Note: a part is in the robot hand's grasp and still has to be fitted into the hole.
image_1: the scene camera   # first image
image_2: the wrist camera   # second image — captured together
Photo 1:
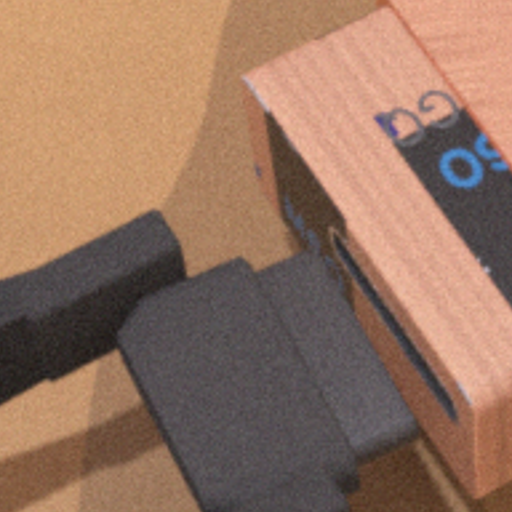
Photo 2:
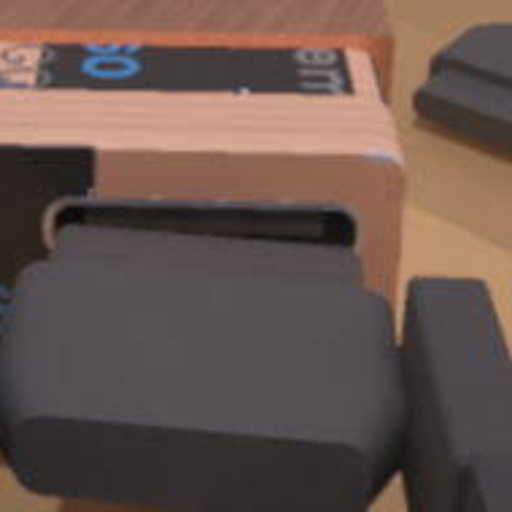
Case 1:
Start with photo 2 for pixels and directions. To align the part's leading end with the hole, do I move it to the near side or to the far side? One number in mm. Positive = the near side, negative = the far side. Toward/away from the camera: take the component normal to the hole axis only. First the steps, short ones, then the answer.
Photo 2: leading end at (206, 257), hole at (204, 231)
Photo 1: leading end at (366, 341), hole at (393, 325)
Let g be the gap along the axis, d the offset away from photo 2's camera, and s the offset to the right in photo 2
s ≈ 0.2 mm
In photo 2 it looks 2.9 mm out along the axis: 0.57 g + 0.82 d = 2.9
In photo 1 it looks 4.7 mm out along the axis: 0.97 g + 0.19 d - 0.12 s = 4.7
Solving: g = 4.8 mm, d = 0.2 mm
Final answer: 0.2
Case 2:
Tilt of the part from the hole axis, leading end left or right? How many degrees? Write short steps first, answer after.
Leading end at (206, 257)
30 mm back along its center line: (191, 449)
If it were straight, that would be at (213, 454)
The difference has a component of 21.5 px left
At about 10.76 px/mm, that's 21.5 / 10.76 = 2.0 mm
Its back end leans asin(2.0 / 30) = 4° that way, so its leading end points right
Final answer: 4 degrees right
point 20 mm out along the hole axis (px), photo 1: (274, 387)
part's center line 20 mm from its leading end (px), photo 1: (242, 396)
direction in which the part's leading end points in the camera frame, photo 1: [0.89, -0.41, 0.20]
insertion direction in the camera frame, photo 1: [0.85, -0.47, 0.22]
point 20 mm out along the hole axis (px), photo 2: (207, 346)
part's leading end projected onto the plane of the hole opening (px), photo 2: (205, 232)
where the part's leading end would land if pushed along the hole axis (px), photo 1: (394, 326)
